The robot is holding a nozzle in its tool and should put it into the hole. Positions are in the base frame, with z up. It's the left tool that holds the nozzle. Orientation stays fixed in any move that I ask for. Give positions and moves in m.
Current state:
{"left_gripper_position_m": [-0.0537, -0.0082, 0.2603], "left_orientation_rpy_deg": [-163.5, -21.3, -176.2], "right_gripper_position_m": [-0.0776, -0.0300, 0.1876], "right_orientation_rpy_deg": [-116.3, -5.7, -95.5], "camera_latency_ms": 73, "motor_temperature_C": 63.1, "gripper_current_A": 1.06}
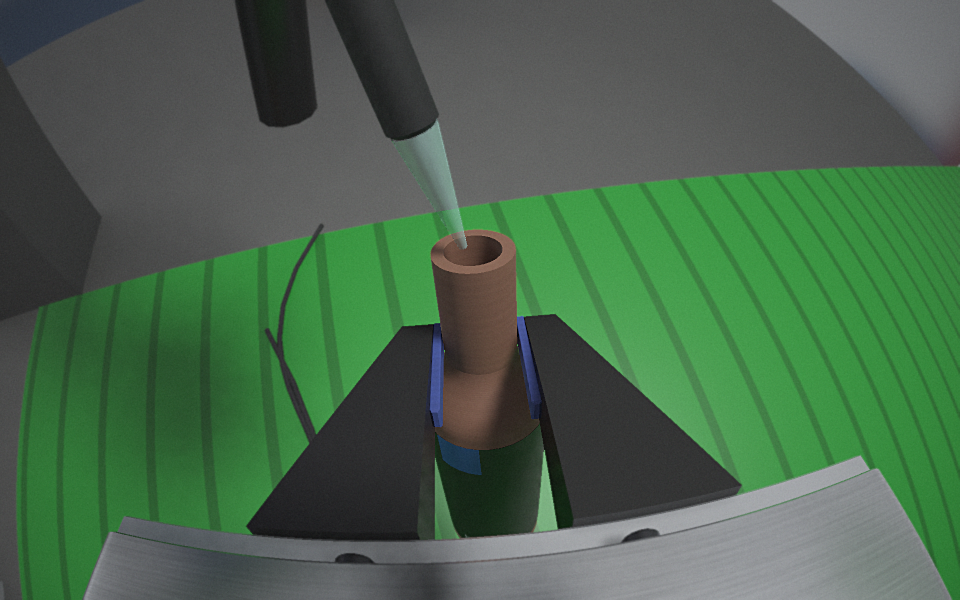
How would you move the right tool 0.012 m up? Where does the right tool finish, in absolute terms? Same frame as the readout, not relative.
[-0.0776, -0.0300, 0.1996]
